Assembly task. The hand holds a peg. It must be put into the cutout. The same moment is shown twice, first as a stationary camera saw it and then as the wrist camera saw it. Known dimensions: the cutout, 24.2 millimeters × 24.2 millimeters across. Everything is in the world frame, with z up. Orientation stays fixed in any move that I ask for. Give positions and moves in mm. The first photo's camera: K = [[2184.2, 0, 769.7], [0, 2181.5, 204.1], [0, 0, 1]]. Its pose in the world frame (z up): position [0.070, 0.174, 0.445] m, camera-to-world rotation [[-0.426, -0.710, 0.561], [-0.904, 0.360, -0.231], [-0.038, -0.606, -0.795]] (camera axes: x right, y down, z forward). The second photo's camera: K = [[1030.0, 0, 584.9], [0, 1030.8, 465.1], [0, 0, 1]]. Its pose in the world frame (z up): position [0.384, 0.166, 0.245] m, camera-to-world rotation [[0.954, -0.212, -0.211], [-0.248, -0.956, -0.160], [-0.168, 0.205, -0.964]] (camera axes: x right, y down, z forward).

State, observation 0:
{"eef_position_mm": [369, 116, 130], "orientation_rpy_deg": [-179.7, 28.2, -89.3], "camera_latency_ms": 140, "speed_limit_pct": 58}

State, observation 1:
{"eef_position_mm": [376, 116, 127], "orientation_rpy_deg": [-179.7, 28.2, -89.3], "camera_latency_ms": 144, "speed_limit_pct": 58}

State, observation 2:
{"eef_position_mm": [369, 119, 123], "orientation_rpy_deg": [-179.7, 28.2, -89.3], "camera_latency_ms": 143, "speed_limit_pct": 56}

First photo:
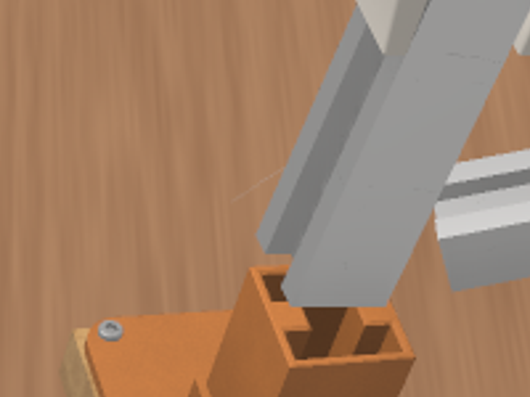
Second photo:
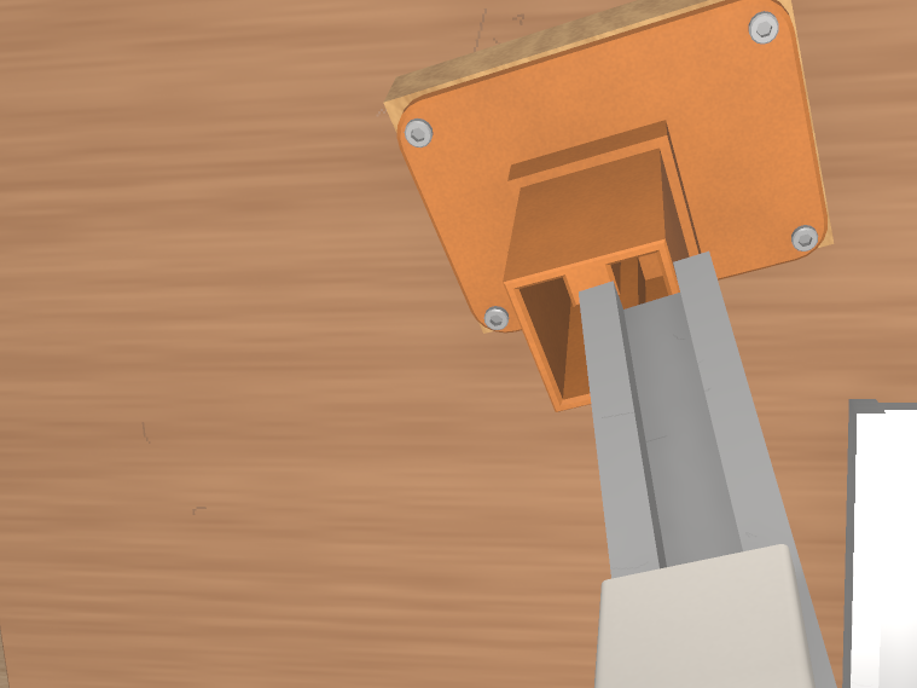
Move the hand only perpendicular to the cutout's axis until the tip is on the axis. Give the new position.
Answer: [359, 119, 123]
